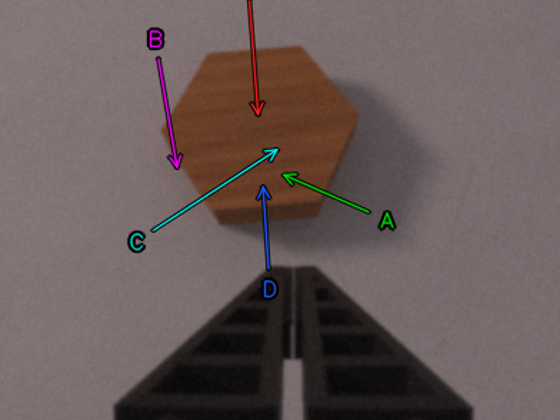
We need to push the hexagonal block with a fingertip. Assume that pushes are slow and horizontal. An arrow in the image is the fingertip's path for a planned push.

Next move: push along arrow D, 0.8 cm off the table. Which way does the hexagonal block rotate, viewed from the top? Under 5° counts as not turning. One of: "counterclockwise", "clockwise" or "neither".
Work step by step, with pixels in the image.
The push goes from (268, 269) to (263, 187).
In the image, it goes mostly up.
The center of mass is at (261, 133).
The push's line passes through the center of mass.
Pushing up, through the center of mass, slides it with almost no turn.
Answer: neither
